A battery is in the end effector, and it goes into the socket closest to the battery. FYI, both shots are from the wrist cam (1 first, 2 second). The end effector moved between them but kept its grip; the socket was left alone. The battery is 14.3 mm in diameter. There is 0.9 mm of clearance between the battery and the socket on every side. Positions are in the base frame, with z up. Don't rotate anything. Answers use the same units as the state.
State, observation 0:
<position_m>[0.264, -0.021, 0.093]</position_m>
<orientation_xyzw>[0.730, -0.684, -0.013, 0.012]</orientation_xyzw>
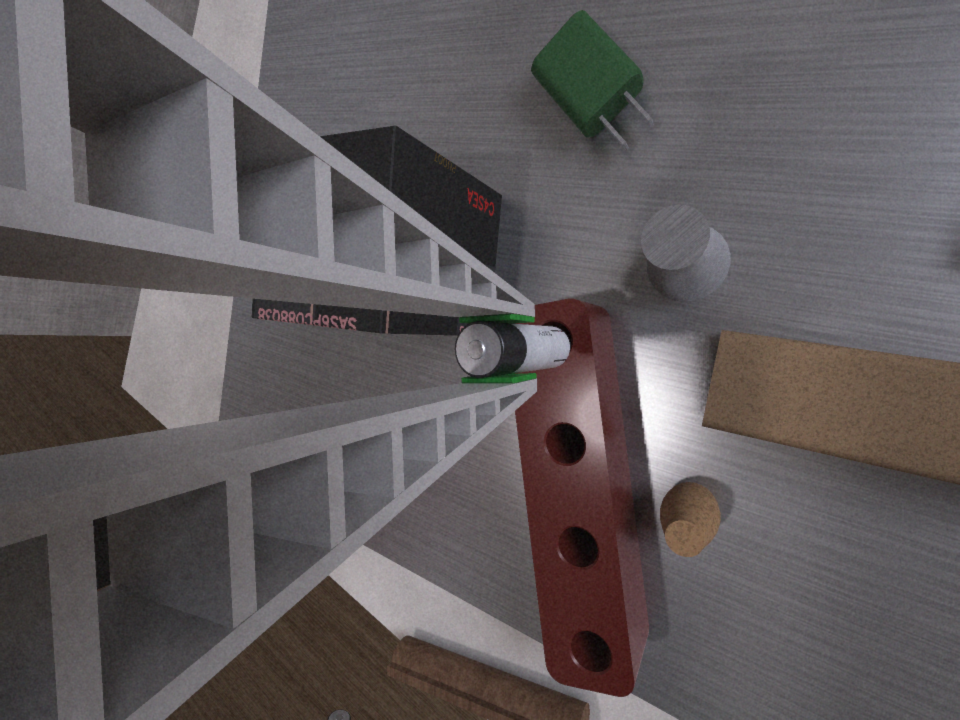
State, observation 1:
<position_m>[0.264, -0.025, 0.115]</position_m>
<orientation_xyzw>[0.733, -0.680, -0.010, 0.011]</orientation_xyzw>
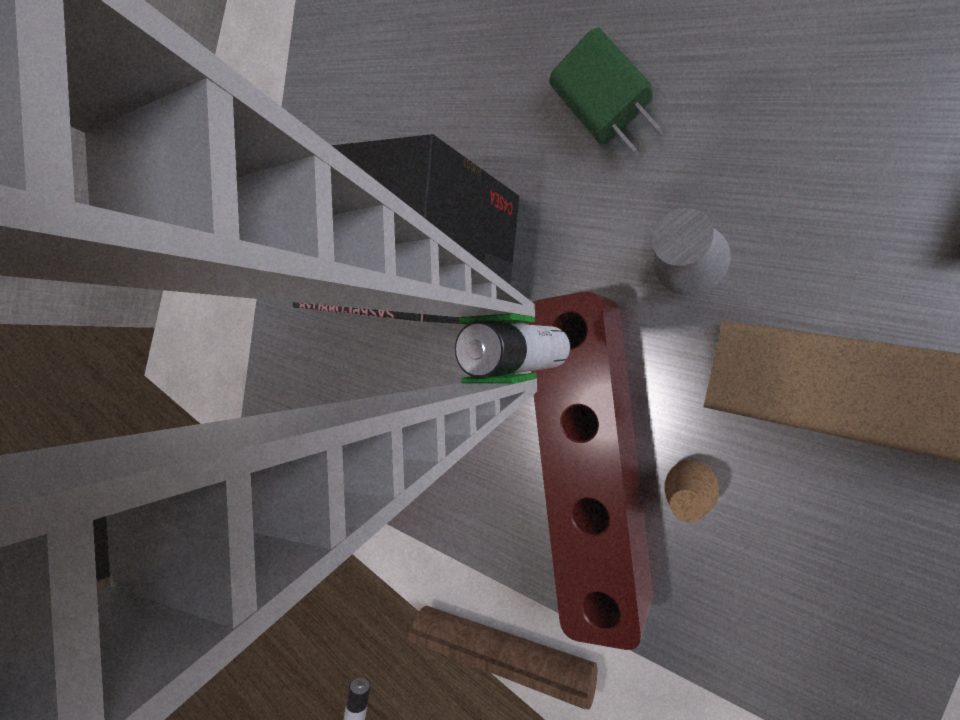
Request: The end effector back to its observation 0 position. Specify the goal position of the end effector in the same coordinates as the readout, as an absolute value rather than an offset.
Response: [0.264, -0.021, 0.093]
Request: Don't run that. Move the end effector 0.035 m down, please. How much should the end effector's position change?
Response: [0.000, 0.000, -0.035]
